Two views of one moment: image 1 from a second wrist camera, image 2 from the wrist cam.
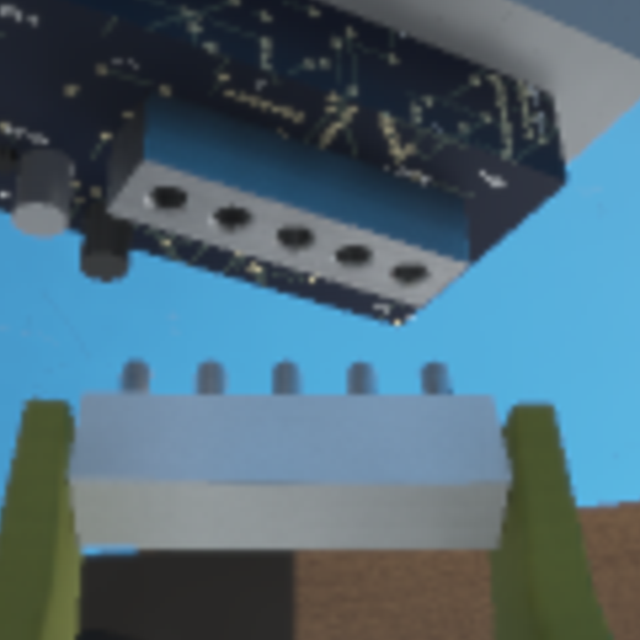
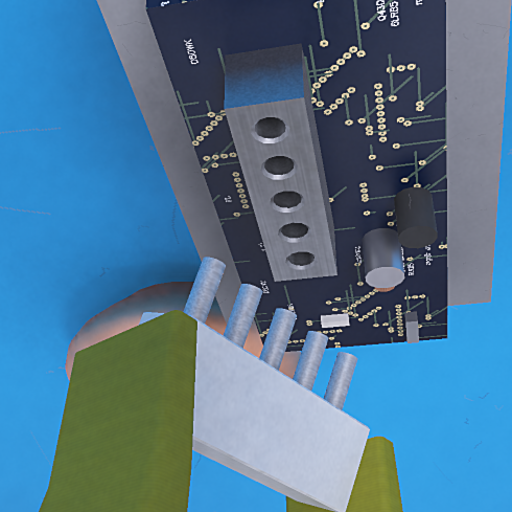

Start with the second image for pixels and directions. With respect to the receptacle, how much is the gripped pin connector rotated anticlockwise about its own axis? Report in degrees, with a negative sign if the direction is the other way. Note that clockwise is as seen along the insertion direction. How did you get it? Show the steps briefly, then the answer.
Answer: Across its leading end, its midline runs from [278, 312] to [294, 313]
Matched to the receptacle, that would run from [276, 310] to [296, 315]
So it's rolled about 27° anticlockwise
Final answer: 27

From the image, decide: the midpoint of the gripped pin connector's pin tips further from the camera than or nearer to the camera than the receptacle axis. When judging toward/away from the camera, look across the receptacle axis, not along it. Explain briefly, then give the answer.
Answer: The second image: leading end at [286, 312], receptacle at [287, 201]
The first image: leading end at [285, 372], receptacle at [294, 239]
Let g be the gap along the axis, d the offset away from the second image's camera, and s the offset to the right in the second image
s ≈ -0.6 mm
In the second image it looks 15.7 mm out along the axis: 0.79 g + 0.62 d = 15.7
In the first image it looks 14.2 mm out along the axis: 0.82 g - 0.35 d + 0.46 s = 14.2
Solving: g = 18.4 mm, d = 1.8 mm
Final answer: further

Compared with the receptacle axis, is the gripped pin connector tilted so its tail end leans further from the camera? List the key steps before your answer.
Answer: If it were straight, the gripped pin connector would be seen about 59° from end-on
It's seen about 74° from end-on
Its tail end leans 74 - 59 = 15° further from the camera, so its leading end points nearer to the camera
Final answer: yes
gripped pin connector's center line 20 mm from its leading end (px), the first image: [289, 499]
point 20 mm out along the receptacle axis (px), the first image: [296, 391]
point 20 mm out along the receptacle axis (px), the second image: [290, 314]
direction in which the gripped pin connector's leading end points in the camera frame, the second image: [0.34, -0.90, 0.28]
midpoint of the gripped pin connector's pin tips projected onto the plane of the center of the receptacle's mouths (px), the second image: [283, 209]
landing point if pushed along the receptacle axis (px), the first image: [284, 231]

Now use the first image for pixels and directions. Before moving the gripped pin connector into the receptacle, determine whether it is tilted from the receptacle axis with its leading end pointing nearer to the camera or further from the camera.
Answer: further
